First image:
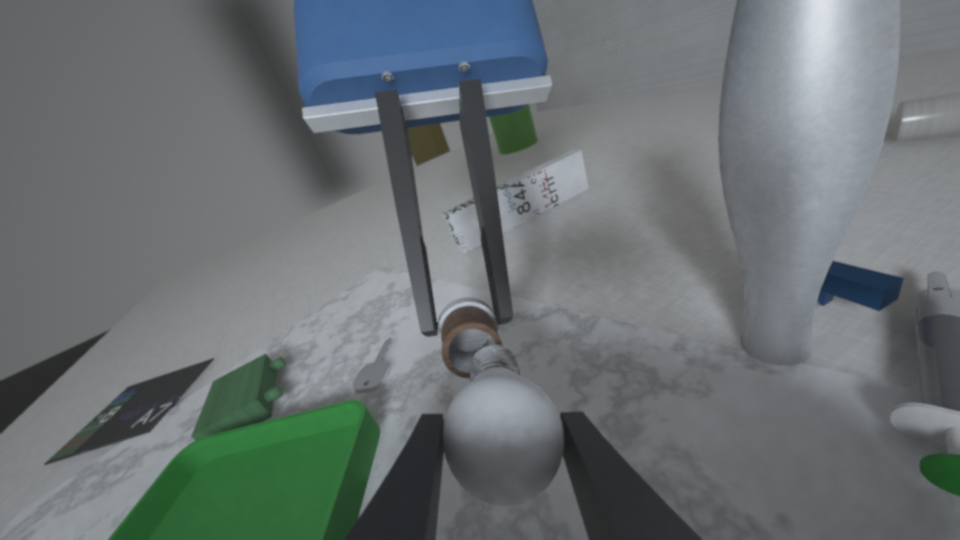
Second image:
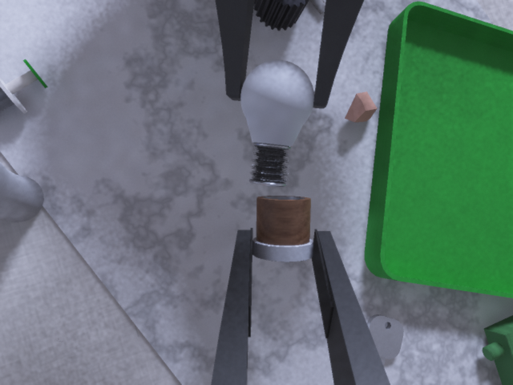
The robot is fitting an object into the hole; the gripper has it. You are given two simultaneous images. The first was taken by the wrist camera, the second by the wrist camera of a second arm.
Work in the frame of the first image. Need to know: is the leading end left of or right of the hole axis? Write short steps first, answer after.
Leading end at (493, 364), hole at (472, 351)
Gap along the axis ≈ 5.5 mm
Pushed straight in, it lands at (491, 357)
Its miss has a component of 17.1 px right
Scale that way ≈ 2.69 px/mm
Offset = 17.1 / 2.69 = 6.4 mm
Answer: Right

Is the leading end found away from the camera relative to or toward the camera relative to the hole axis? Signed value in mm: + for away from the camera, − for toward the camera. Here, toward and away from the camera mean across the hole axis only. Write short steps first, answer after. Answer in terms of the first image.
The first image: leading end at (493, 364), hole at (472, 351)
The second image: leading end at (267, 184), hole at (283, 197)
Let g be the gap along the axis, d the offset away from the first image's camera, and s the offset to the right in the first image
s ≈ 6.3 mm
In the first image it looks 6.1 mm out along the axis: 0.48 g + 0.88 d - 0.04 s = 6.1
In the second image it looks 5.7 mm out along the axis: 1.0 g + 0.08 d - 0.01 s = 5.7
Solving: g = 5.4 mm, d = 4.3 mm
Answer: +4.3

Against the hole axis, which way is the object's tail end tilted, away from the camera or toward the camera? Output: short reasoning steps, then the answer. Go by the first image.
If it were straight, the object would be seen about 31° from end-on
It's seen about 29° from end-on
Its tail end leans 31 - 29 = 2° toward the camera, so its leading end points away from the camera
Answer: Toward
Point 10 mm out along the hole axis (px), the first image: (475, 365)
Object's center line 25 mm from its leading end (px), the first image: (499, 407)
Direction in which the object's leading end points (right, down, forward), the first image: [0.00, -0.24, 0.97]
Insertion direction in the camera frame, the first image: [-0.10, -0.26, 0.96]
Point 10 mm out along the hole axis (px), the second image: (284, 174)
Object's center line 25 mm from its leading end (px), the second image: (274, 125)
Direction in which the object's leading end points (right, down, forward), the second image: [-0.11, 0.99, 0.11]
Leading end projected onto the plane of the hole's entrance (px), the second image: (267, 196)

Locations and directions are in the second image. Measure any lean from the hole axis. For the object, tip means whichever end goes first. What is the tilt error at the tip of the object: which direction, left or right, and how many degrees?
Left, 5°
